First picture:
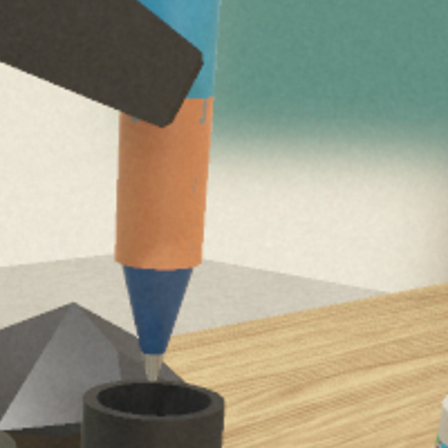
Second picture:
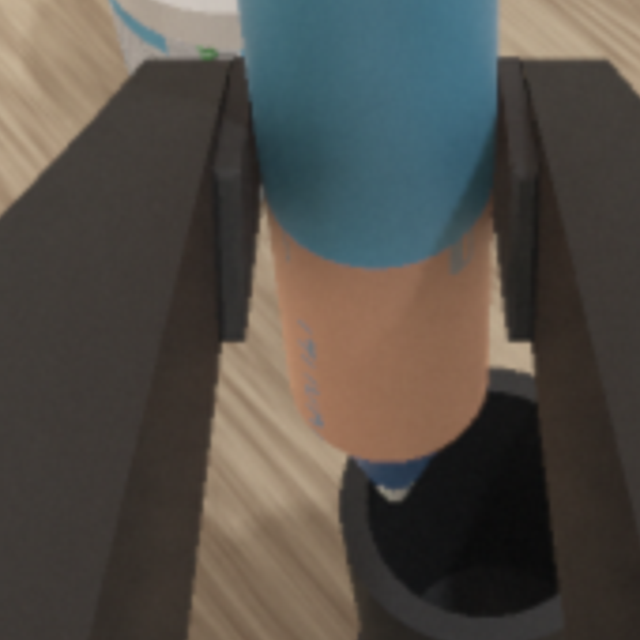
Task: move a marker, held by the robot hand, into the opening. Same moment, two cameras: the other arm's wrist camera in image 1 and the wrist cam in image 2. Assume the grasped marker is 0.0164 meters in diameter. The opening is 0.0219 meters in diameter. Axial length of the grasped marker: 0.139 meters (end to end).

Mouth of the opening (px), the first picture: (153, 398)
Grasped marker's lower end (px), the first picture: (151, 380)
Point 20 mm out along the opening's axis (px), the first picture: (159, 292)
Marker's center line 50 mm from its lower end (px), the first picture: (166, 106)
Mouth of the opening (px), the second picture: (484, 499)
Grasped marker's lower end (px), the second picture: (395, 493)
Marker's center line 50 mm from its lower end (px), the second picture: (378, 182)
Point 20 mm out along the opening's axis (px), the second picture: (479, 394)
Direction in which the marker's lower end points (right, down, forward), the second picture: [0.03, 0.68, 0.73]
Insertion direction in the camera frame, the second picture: [0.07, 0.68, 0.73]
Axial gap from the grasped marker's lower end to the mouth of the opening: 0.001 m
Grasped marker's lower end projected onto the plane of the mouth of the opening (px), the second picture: (396, 499)
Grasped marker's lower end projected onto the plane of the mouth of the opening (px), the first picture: (151, 386)
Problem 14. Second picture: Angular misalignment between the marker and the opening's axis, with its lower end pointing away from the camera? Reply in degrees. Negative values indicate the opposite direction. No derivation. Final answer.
0
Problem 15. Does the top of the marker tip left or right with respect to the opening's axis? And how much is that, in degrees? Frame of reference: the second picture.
Right, 2 deg
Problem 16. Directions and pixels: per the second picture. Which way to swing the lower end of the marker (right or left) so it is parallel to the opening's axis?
Right
